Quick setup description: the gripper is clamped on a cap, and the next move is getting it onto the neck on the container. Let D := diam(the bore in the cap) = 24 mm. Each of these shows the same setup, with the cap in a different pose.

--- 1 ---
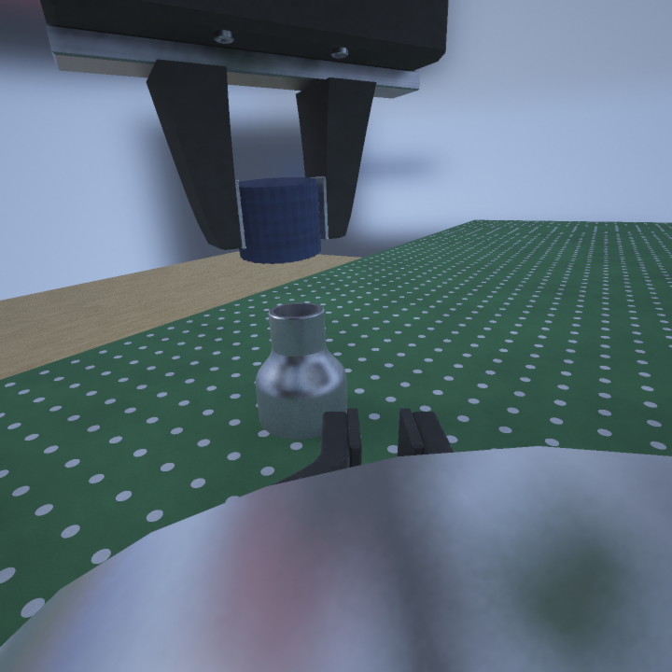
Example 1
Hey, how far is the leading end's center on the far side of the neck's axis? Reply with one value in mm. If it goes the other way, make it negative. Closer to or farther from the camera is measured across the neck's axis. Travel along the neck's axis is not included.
-15

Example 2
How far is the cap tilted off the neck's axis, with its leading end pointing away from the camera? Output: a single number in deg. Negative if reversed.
6
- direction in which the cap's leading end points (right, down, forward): [0.04, 0.89, 0.45]

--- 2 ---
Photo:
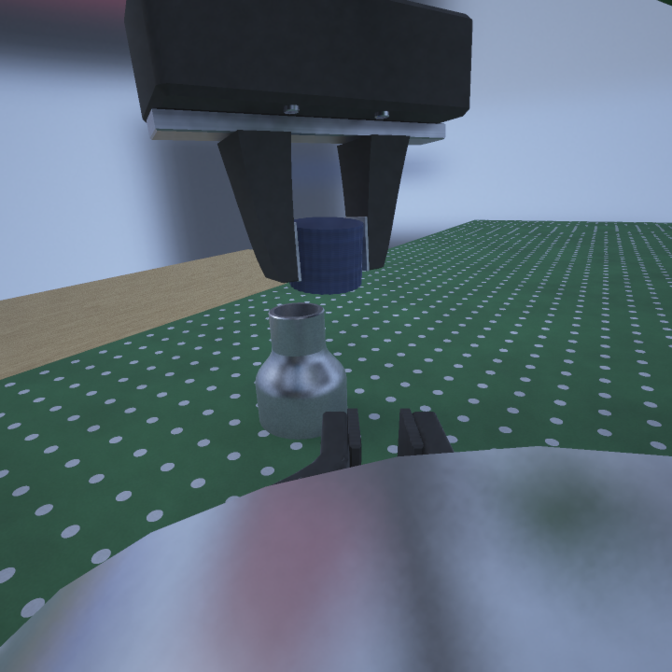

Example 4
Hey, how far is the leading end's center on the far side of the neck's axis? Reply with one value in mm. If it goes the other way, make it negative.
-3

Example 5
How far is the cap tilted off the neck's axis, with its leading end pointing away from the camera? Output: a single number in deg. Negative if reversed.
4
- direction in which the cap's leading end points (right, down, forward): [-0.01, 0.91, 0.42]

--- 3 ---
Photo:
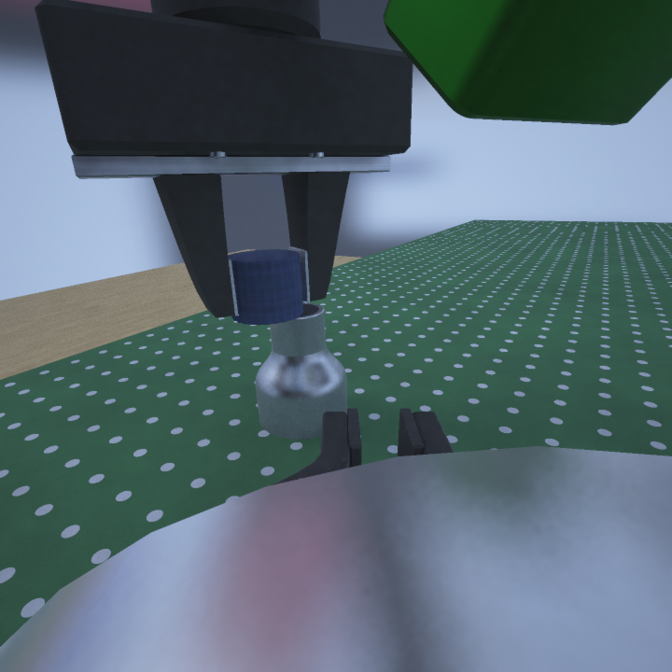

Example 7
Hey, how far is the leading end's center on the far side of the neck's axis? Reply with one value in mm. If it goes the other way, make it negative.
-3

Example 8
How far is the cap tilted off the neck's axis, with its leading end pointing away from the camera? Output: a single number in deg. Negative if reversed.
0
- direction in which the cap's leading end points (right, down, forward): [0.03, 0.93, 0.35]

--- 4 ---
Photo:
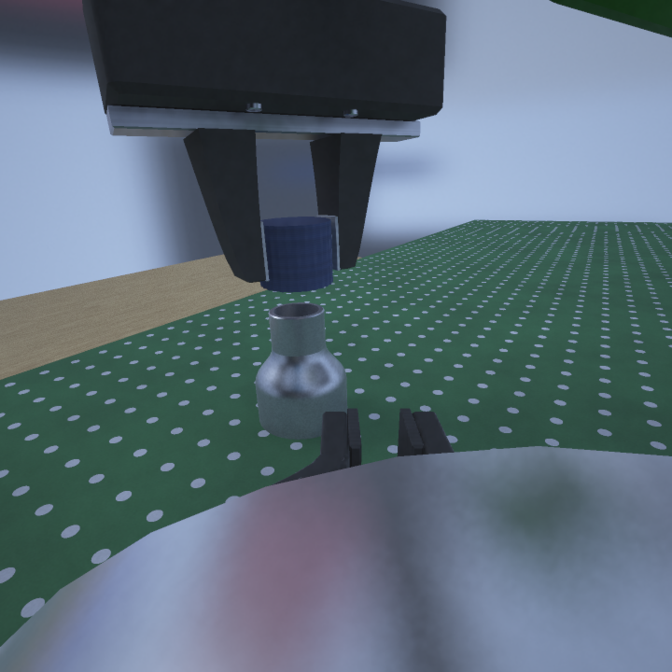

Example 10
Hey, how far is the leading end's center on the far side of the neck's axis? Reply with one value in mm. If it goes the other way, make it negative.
-3

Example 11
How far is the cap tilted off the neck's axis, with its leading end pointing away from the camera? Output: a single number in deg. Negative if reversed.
2
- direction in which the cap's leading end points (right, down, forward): [0.03, 0.92, 0.39]

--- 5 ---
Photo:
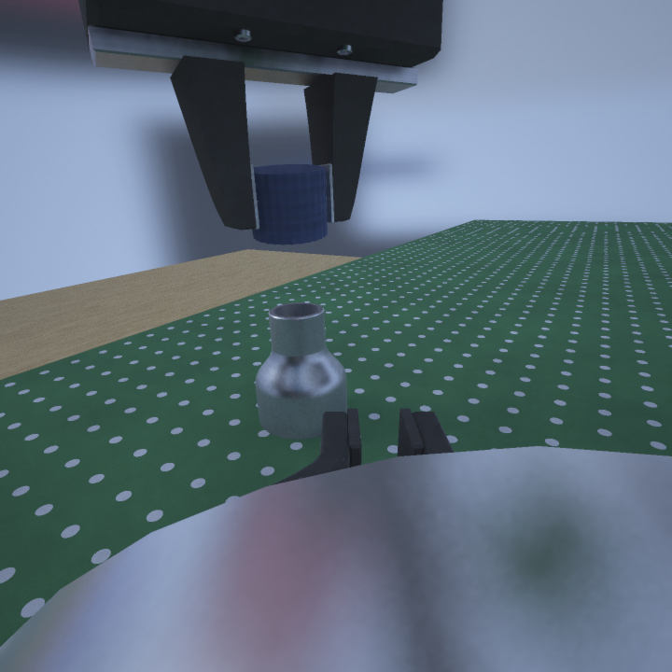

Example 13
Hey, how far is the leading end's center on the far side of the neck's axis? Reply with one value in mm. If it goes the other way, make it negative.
0

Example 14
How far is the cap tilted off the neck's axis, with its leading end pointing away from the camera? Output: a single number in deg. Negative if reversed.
9
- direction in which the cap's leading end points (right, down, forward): [0.02, 0.87, 0.49]
